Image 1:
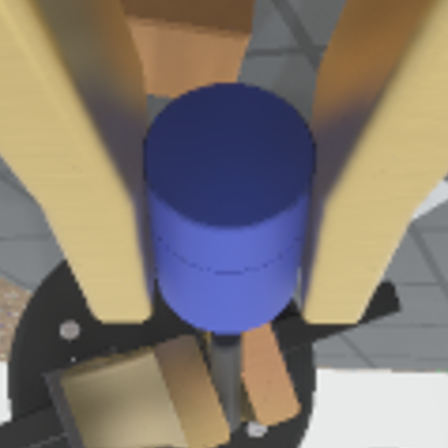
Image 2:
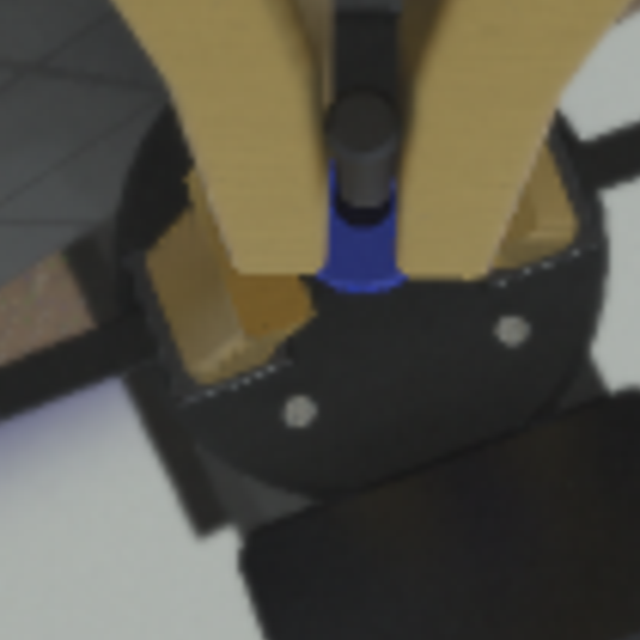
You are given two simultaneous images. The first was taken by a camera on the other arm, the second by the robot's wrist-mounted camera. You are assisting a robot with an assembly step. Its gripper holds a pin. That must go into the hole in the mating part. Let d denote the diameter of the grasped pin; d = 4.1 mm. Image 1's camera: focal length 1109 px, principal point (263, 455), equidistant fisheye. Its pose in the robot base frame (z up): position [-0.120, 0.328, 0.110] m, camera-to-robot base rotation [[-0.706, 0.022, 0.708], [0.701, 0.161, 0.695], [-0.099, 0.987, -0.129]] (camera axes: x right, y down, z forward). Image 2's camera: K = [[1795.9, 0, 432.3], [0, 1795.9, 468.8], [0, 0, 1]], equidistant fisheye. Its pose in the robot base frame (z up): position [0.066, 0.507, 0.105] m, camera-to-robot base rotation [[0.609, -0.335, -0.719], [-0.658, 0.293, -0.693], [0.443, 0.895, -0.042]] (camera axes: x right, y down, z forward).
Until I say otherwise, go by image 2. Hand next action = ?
It's lined up and straight, so guide it straight in.
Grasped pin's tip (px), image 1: (225, 336)
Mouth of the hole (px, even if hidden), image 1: (227, 268)
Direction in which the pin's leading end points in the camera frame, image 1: [0.03, -0.25, -0.97]
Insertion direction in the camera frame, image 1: [0.04, -0.26, -0.97]
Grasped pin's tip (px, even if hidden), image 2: (365, 180)
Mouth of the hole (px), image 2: (362, 197)
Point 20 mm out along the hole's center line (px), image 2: (363, 177)
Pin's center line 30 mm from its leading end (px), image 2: (363, 136)
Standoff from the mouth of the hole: 19.4 mm
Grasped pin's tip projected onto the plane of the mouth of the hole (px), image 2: (364, 199)
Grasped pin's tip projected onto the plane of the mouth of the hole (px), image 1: (226, 270)
